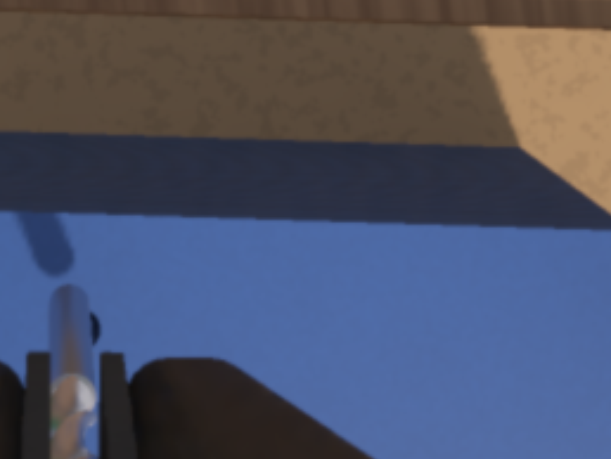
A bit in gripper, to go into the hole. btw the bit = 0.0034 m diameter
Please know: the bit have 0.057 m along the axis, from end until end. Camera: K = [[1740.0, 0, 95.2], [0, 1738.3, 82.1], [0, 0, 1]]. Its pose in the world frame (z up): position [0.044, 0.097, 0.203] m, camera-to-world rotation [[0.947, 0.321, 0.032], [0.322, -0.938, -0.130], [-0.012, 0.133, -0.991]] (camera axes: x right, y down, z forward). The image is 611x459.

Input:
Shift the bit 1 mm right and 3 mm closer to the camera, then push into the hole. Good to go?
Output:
No. That move goes the wrong way. Shift the bit 1 mm right and 3 mm farther from the camera. Then push it straight in.
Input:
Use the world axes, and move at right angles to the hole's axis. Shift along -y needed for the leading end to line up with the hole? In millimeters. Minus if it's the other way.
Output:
3
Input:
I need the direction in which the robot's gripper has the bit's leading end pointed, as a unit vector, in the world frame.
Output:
[-0.03, -0.01, -1.00]
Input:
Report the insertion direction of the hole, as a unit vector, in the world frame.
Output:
[0.00, 0.00, -1.00]
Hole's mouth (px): [78, 329]
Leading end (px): [69, 302]
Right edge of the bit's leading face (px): [89, 304]
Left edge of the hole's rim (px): [55, 327]
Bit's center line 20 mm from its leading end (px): [71, 374]
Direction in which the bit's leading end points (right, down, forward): [-0.02, -0.14, 0.99]
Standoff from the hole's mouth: 3 mm
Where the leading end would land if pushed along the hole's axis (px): [70, 292]
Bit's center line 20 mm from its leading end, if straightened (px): [61, 373]
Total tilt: 2 degrees
